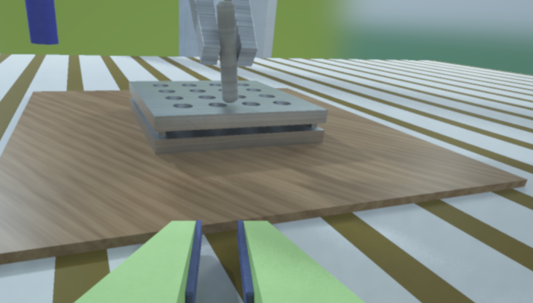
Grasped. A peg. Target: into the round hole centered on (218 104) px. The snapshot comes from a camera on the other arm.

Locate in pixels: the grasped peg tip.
[230, 101]

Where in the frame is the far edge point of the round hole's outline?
[218, 102]

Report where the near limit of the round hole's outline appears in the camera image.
[217, 107]

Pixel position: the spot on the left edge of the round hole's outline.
[208, 104]

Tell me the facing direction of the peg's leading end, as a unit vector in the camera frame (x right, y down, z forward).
[0.06, 0.85, 0.52]

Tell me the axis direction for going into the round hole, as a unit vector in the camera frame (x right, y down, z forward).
[-0.05, 0.91, 0.40]

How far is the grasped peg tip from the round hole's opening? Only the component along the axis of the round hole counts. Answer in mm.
1 mm

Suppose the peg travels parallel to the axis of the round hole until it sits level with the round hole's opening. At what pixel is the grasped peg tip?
[230, 104]

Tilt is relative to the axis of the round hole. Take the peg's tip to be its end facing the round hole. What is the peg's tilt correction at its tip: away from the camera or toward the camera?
The tip needs 8° toward the camera.

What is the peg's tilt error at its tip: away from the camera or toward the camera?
The tip is off by 8° away from the camera.

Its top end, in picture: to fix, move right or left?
right

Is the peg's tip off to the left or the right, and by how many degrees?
The right, 6°
